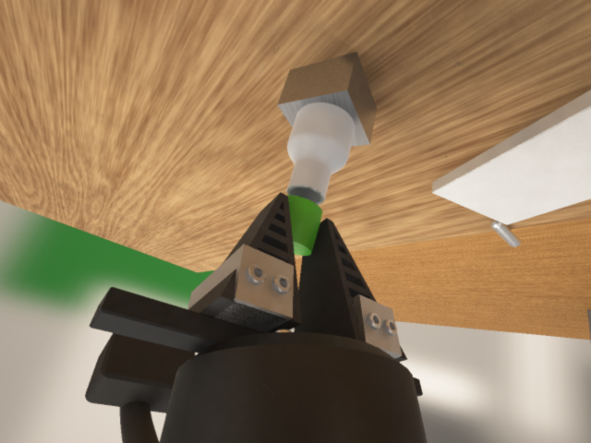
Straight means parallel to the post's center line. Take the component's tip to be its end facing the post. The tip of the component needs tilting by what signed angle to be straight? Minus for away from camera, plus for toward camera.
-2.4°
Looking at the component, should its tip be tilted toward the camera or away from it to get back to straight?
away
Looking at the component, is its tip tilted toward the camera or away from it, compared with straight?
toward
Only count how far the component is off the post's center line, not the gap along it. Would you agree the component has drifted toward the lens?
No
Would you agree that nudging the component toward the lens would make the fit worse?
No
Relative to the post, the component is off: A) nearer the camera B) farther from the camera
B
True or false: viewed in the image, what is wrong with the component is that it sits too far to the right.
False
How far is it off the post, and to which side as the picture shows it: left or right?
1.1 mm to the left
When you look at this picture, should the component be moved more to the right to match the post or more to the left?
right
